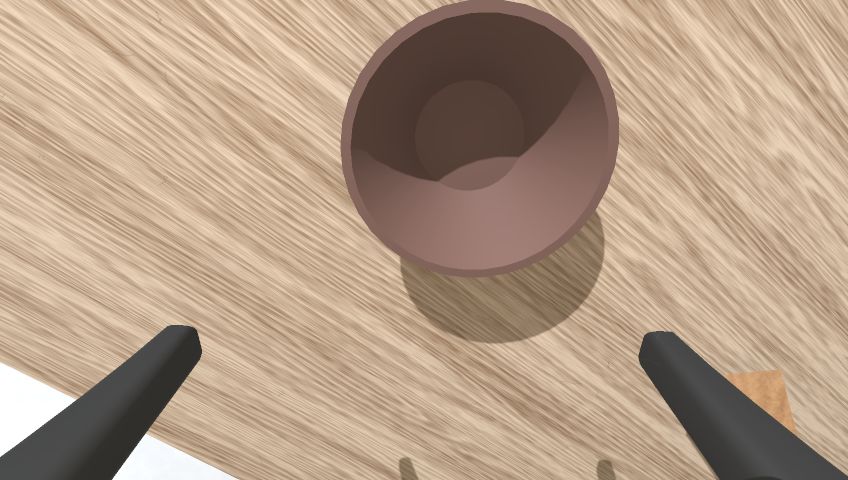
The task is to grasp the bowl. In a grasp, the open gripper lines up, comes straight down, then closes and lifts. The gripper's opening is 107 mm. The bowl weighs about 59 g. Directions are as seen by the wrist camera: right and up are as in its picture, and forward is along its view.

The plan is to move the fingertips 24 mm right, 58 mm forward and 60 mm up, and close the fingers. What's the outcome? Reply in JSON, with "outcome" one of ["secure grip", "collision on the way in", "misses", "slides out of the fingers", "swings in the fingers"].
{"outcome": "secure grip"}

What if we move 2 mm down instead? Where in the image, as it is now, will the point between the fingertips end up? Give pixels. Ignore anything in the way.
(420, 354)

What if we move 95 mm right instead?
(812, 344)
